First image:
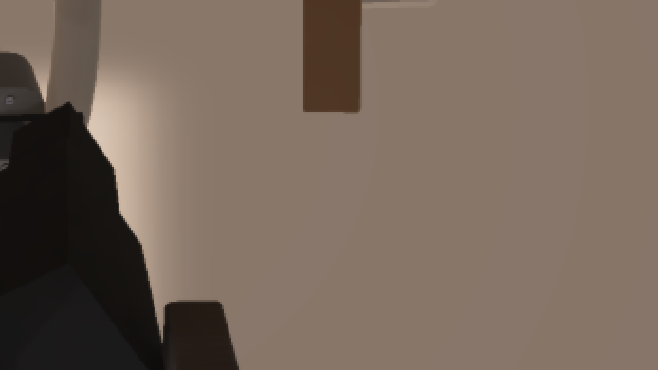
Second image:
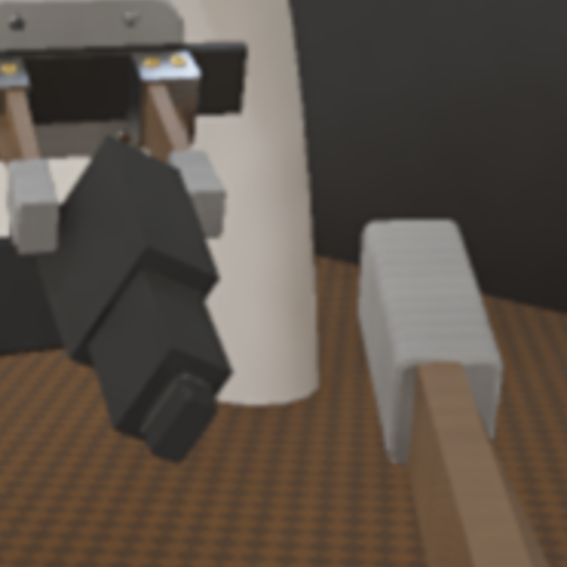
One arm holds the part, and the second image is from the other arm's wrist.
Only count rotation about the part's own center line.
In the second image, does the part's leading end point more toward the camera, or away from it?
Toward
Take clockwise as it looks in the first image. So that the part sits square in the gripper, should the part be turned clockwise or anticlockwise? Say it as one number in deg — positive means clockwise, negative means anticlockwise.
30
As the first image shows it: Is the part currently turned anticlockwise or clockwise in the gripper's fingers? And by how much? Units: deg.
30° anticlockwise
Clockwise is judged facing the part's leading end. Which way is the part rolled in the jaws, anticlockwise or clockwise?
Clockwise
